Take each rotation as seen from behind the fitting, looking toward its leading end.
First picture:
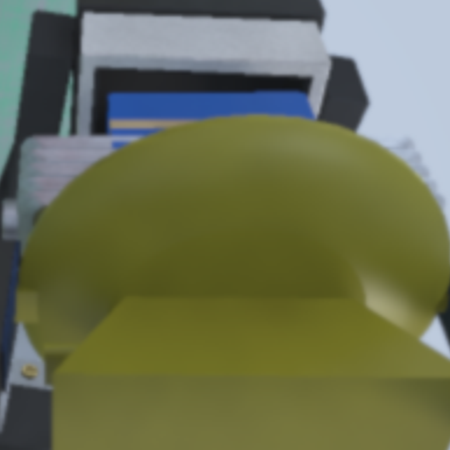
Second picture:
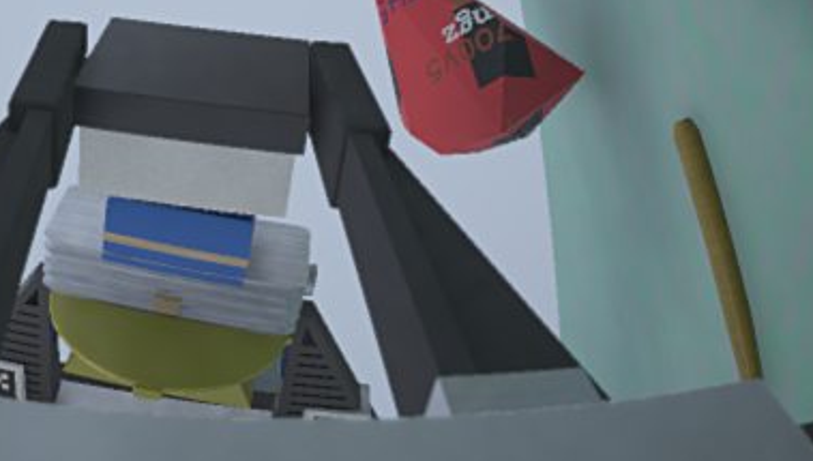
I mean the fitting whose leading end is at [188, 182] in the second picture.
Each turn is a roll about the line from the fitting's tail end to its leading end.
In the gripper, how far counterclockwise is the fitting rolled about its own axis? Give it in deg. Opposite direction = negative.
2
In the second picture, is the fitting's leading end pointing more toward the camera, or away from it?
Toward
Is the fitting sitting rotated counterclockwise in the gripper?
Yes
